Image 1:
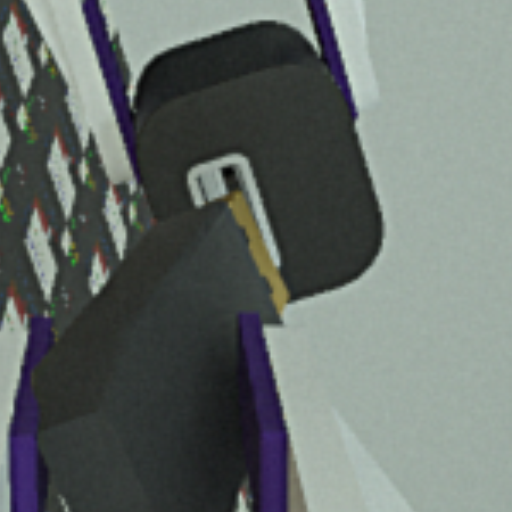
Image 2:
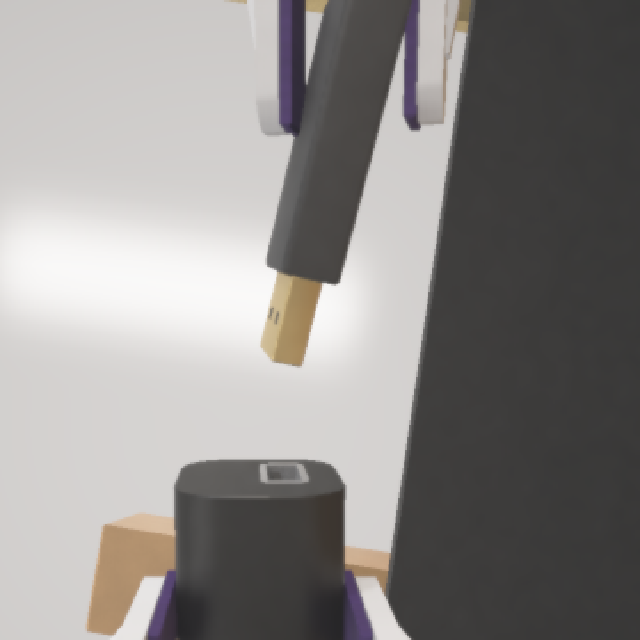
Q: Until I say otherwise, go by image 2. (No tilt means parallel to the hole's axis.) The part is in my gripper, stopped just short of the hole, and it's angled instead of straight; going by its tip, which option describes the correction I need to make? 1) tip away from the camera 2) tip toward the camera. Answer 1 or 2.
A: 2

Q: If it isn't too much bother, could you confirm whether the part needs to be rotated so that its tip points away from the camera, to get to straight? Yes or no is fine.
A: No

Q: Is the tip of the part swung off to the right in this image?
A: No.

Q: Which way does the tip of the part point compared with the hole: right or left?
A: Left

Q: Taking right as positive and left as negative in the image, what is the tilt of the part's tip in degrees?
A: -13.7°

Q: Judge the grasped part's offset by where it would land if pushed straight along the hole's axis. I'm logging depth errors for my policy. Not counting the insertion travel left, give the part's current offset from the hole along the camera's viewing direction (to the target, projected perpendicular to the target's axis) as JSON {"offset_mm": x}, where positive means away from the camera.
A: {"offset_mm": -2.5}

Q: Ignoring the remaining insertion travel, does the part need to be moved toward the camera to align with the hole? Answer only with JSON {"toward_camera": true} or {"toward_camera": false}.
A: {"toward_camera": false}
